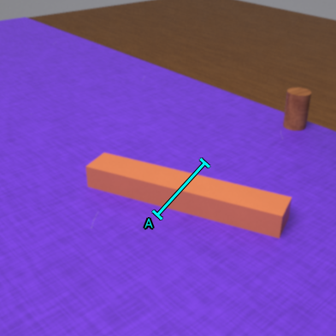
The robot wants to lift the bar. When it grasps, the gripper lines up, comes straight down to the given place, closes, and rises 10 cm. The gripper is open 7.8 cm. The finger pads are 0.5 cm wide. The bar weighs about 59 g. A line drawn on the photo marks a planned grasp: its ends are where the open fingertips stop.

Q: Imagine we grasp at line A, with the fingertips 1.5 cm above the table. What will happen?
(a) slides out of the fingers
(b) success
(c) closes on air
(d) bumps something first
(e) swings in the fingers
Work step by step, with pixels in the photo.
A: Open fingertips: [157, 214] and [204, 162]
Way in: clear.
The fingers overlap it by 0.3 cm from their tips.
Width at the pads: 2.4 cm
Once gripped, the pads press on it head-on.
Weight: about 59 g
Center of mass: [184, 191], 0.1 cm horizontally from the middle of where it's gripped
The pads can hold that.
Answer: b
